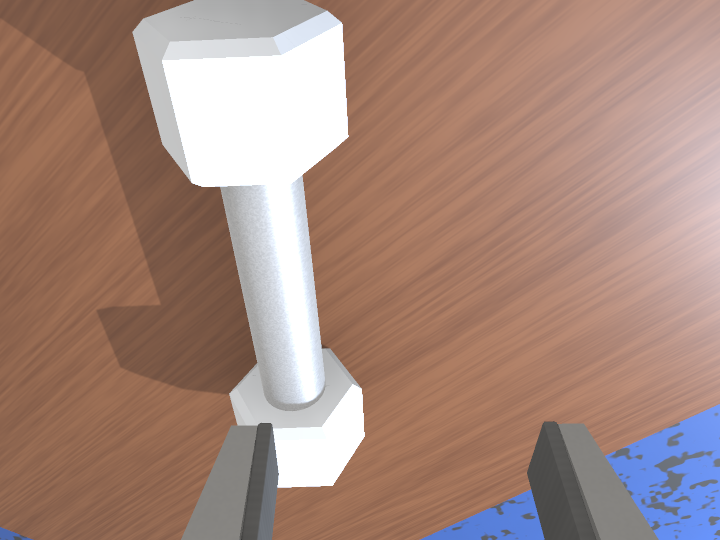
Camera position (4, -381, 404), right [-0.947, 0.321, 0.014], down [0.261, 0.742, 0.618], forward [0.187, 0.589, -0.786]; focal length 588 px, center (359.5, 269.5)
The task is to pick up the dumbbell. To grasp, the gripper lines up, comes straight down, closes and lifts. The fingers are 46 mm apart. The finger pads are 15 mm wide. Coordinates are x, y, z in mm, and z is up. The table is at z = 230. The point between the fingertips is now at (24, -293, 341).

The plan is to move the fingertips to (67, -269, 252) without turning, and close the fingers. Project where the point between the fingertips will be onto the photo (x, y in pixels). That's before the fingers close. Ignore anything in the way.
(282, 285)

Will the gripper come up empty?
No.

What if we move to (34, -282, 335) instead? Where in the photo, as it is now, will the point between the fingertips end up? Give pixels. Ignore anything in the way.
(371, 462)

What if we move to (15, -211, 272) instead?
(481, 405)
